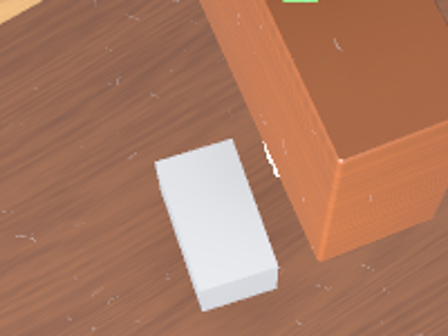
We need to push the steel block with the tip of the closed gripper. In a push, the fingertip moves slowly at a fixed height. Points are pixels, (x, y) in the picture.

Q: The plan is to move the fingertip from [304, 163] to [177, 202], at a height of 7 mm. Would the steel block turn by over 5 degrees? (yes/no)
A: yes
